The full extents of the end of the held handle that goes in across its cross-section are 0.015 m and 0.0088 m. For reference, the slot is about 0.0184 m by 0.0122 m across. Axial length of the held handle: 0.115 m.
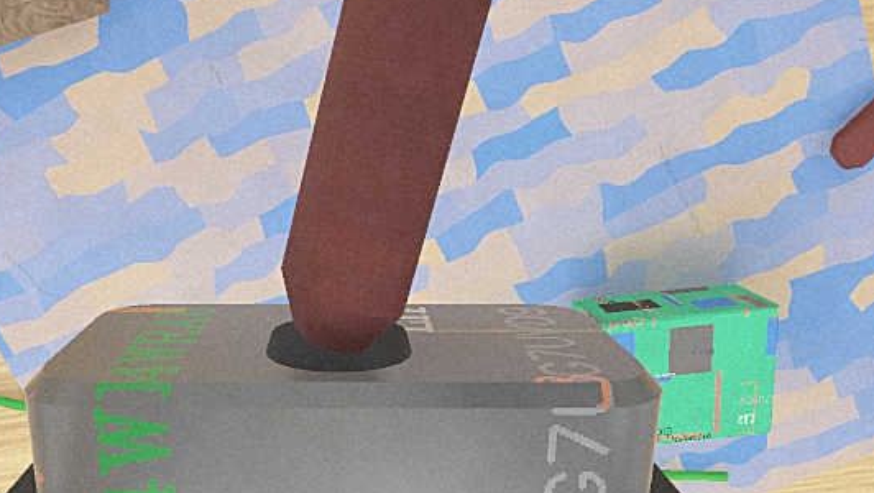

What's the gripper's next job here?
Tilt the held handle's tail end 14 deg left, pivoting on its leading end. Turn it 16 deg clockwise, as seen from its tail end. Shift the held handle 1.9 mm away from the camera. Then slide it straight in.

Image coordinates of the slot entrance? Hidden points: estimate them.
[339, 341]

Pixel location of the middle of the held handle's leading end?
[328, 335]

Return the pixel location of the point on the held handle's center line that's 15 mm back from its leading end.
[374, 157]

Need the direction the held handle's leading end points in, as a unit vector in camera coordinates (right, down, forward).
[-0.25, 0.92, 0.31]

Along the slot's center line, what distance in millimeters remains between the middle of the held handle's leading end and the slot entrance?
1.0 mm

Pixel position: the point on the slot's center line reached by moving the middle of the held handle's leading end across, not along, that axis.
[339, 330]

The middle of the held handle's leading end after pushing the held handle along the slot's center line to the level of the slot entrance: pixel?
[328, 346]
